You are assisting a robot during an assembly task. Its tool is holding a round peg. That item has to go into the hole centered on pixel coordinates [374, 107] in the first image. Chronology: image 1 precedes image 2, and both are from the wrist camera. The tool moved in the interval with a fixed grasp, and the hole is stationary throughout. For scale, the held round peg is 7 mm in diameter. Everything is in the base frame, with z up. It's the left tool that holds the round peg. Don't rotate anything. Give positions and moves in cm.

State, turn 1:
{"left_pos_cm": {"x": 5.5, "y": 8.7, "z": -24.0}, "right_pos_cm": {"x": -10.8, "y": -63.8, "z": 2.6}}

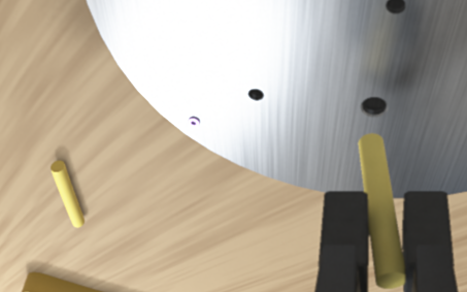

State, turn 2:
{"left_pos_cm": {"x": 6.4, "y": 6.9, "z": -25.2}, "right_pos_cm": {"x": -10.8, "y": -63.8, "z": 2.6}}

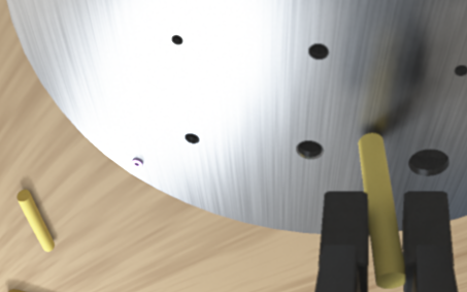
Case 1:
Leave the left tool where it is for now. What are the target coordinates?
{"x": 6.4, "y": 6.9, "z": -25.2}
